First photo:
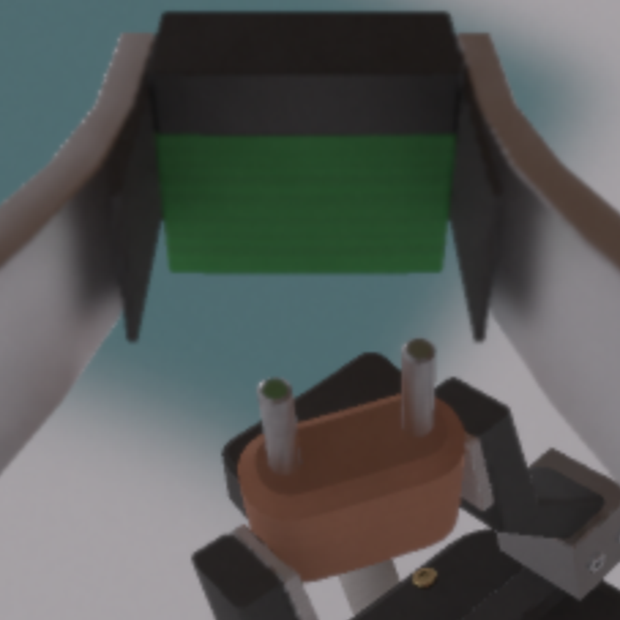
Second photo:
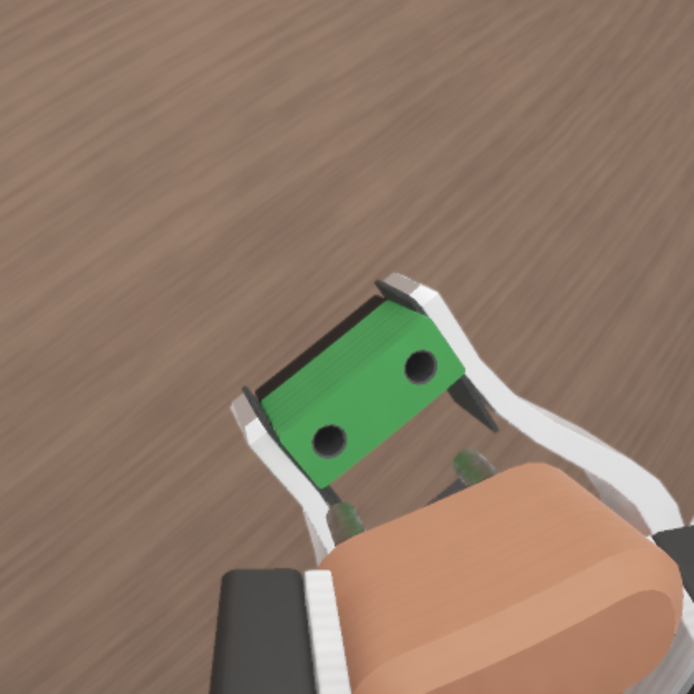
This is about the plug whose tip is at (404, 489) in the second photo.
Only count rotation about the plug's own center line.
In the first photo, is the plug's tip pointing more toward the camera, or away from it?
Toward
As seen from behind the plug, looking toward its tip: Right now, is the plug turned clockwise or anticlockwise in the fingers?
Anticlockwise
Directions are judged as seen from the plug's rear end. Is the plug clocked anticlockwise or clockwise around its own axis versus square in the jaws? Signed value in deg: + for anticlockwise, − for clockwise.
22
